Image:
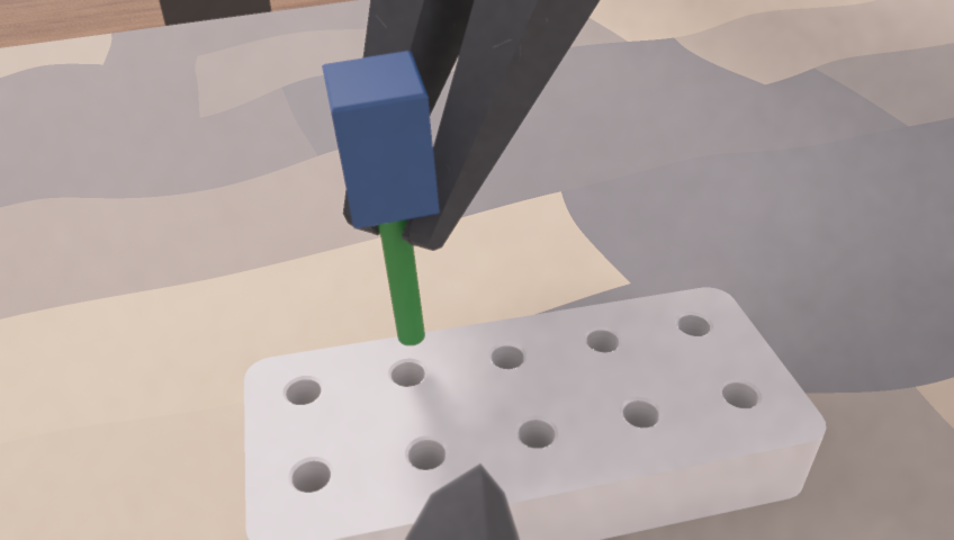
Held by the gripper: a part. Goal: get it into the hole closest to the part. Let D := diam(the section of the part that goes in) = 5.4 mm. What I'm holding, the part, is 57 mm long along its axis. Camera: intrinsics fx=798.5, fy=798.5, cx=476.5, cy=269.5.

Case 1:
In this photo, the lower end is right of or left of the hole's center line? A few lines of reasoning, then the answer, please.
Lower end at (411, 337), hole at (407, 372)
Gap along the axis ≈ 7.3 mm
Pushed straight in, it lands at (413, 364)
Its miss has a component of 6.3 px right
Scale that way ≈ 5.03 px/mm
Offset = 6.3 / 5.03 = 1.3 mm
Answer: Right

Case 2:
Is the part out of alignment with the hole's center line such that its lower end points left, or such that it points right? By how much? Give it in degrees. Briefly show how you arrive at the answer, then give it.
Lower end at (411, 337)
50 mm back along its center line: (378, 118)
If it were straight, that would be at (394, 103)
The difference has a component of 17.2 px left
At about 6.52 px/mm, that's 17.2 / 6.52 = 2.6 mm
Its back end leans asin(2.6 / 50) = 3° that way, so its lower end points right
Answer: 3° right

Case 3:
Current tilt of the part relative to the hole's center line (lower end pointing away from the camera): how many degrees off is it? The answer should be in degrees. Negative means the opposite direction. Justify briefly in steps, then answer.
If it were straight, the part would be seen about 47° from end-on
It's seen about 42° from end-on
Its back end leans 47 - 42 = 5° closer to the camera, so its lower end points farther from the camera
Answer: 5

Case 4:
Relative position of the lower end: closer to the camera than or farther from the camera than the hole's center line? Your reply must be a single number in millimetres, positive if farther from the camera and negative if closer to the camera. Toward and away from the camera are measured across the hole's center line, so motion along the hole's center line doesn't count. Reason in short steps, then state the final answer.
Lower end at (411, 337), hole at (407, 372)
Gap along the axis ≈ 7.3 mm
Pushed straight in, it lands at (413, 364)
Its miss has a component of 7.9 px farther from the camera
Scale that way ≈ 3.57 px/mm
Offset = 7.9 / 3.57 = 2.2 mm
Answer: 2.2

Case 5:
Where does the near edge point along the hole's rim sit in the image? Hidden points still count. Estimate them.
(408, 384)

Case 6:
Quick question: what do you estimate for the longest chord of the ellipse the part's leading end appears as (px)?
23

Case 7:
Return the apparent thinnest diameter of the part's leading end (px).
17

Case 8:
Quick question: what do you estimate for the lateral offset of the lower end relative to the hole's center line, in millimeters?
2.5
